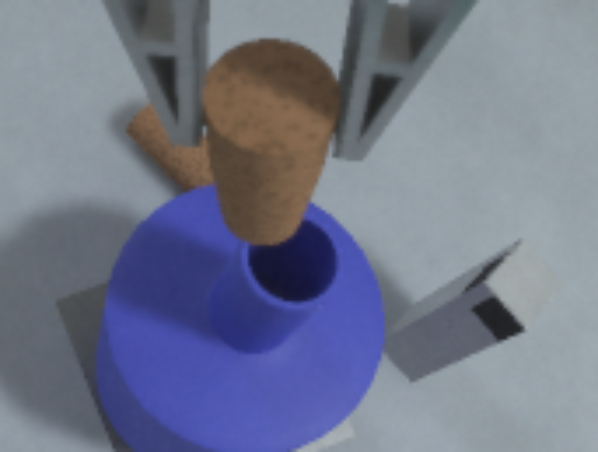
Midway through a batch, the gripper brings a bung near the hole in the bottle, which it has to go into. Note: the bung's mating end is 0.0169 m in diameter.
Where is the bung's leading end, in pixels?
(262, 208)
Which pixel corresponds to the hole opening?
(293, 258)
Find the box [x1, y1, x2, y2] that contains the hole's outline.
[247, 215, 337, 302]
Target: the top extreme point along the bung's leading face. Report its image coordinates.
(261, 171)
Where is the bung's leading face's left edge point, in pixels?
(220, 208)
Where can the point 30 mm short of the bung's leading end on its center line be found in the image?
(269, 122)
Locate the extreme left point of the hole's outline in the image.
(247, 255)
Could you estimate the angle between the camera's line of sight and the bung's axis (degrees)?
24°
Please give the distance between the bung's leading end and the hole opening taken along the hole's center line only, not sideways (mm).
19.9 mm
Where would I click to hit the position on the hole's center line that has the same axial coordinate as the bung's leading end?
(321, 223)
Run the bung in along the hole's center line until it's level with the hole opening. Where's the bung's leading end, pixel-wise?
(239, 245)
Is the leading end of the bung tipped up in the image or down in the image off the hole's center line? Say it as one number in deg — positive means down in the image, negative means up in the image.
2
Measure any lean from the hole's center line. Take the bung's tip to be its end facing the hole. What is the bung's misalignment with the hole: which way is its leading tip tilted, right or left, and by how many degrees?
Right, 10 degrees
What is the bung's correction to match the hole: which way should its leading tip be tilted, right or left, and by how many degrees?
Left, 10 degrees
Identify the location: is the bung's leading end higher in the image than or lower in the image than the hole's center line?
Higher
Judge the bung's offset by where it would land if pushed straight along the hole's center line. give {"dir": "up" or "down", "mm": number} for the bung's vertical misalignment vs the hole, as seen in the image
{"dir": "up", "mm": 1.9}
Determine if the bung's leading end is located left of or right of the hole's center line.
Left
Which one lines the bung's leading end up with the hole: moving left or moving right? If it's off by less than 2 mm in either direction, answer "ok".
Right
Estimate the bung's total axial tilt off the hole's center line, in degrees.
10°
